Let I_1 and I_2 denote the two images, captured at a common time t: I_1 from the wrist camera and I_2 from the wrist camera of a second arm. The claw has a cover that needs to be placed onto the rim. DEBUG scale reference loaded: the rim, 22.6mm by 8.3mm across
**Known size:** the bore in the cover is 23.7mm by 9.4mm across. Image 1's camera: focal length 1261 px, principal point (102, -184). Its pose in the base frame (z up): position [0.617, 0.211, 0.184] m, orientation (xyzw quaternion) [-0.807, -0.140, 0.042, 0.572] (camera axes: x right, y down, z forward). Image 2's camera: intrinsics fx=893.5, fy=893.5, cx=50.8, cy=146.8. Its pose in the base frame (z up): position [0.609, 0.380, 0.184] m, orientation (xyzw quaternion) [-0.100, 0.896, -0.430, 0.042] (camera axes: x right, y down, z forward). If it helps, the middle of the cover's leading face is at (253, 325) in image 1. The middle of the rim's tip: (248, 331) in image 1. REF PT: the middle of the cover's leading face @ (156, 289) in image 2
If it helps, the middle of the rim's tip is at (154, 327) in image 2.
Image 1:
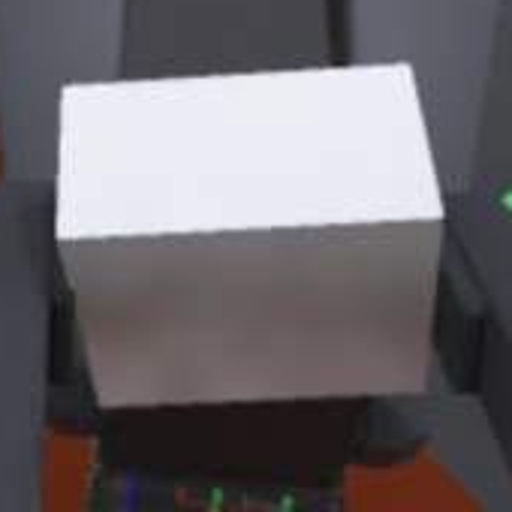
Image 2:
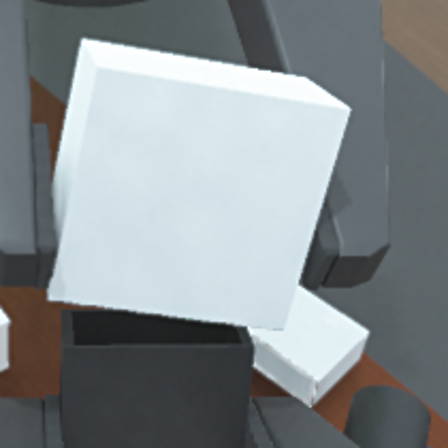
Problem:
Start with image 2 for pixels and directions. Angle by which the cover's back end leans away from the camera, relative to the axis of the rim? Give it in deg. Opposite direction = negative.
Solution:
5
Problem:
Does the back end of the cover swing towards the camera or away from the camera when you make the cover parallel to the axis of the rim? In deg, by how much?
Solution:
5° towards
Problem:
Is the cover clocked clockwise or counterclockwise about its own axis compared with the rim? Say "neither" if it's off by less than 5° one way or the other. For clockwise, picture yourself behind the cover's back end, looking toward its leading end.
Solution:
neither
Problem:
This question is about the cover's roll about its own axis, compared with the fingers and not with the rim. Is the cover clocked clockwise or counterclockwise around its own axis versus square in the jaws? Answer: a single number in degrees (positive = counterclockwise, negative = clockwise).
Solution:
0
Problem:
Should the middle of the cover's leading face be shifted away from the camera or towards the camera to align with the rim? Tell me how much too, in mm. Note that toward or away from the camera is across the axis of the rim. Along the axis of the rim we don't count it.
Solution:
2 mm towards
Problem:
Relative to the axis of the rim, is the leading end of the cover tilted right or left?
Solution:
Left
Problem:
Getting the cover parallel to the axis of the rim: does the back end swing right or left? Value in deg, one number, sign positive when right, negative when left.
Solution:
-10
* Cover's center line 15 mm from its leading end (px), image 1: (247, 235)
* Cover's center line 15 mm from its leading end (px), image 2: (184, 175)
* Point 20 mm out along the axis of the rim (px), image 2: (163, 176)
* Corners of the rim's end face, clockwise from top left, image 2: (60, 309), (239, 309), (255, 347), (62, 347)
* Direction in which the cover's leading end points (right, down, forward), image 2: [-0.19, 0.94, 0.30]
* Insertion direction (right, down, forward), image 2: [-0.01, 0.93, 0.36]
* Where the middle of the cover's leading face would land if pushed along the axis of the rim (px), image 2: (154, 319)
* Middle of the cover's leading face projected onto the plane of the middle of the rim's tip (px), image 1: (247, 350)
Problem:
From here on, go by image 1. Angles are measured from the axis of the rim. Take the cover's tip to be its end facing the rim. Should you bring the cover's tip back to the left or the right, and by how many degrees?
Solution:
The left, 9°
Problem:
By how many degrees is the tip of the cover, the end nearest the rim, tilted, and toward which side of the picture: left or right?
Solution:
9° to the right
